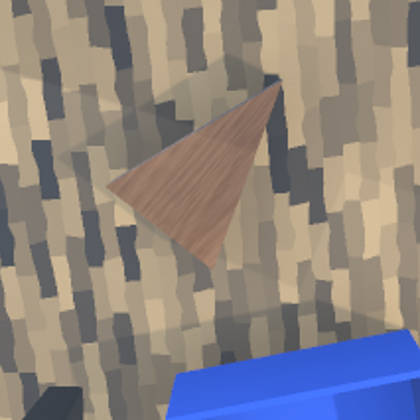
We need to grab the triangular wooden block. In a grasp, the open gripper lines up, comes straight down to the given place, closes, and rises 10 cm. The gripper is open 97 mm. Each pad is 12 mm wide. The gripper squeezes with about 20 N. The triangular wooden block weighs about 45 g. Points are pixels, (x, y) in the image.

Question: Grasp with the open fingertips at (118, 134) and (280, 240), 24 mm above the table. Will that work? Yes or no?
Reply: No
